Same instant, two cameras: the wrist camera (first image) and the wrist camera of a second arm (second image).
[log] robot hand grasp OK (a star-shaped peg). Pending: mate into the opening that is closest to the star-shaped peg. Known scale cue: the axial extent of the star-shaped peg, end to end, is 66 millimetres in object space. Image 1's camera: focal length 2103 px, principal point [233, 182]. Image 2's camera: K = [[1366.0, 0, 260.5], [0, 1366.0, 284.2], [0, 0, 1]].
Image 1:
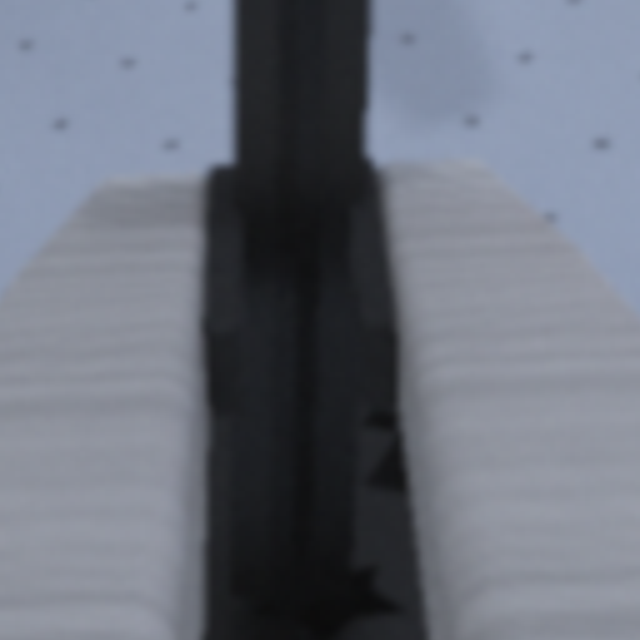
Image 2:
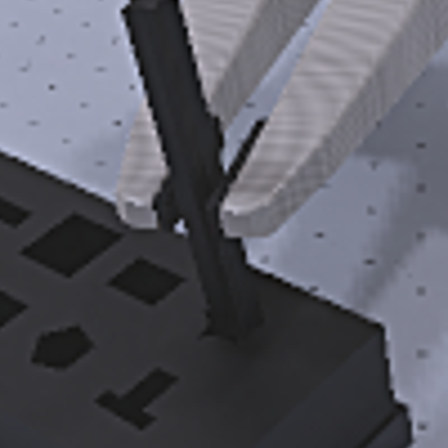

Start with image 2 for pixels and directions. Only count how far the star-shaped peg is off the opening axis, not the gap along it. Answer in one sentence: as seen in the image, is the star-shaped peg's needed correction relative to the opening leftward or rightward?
Its needed correction is leftward.
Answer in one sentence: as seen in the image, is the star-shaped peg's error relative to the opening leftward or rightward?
Its error is rightward.
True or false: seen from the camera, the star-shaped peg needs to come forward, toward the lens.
False
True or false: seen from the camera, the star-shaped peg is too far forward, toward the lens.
True
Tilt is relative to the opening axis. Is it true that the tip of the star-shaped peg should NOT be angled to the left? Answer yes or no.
no
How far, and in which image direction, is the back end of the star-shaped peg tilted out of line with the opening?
2.2° to the left
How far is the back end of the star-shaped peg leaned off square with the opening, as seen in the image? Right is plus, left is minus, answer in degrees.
-2.2°
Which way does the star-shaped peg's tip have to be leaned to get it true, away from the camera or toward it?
Away
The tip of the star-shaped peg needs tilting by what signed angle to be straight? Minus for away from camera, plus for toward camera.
-3.2°
